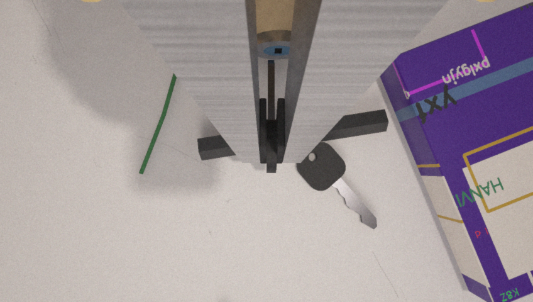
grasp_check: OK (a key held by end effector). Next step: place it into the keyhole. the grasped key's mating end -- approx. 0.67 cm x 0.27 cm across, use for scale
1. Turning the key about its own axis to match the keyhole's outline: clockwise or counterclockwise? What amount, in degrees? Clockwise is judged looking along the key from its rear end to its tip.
Hard to tell from this view: somewhere between 25° clockwise and 5° counterclockwise. A closer look or another angle would help.
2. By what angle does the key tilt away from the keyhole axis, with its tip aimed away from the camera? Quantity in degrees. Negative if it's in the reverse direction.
12
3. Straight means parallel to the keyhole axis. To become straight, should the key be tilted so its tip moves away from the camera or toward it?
It should be tilted so its tip moves toward the camera.
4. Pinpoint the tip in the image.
[271, 60]
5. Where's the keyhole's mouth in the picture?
[278, 50]
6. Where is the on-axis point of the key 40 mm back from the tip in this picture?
[271, 153]
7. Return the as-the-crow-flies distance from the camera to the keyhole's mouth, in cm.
15.8 cm
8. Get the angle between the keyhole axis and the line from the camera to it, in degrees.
72°
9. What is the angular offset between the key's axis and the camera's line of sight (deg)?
61°
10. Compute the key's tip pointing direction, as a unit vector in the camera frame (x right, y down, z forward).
[0.00, -0.97, 0.26]
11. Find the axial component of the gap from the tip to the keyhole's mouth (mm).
4.1 mm
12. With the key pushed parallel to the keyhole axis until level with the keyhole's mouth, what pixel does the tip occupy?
[270, 51]
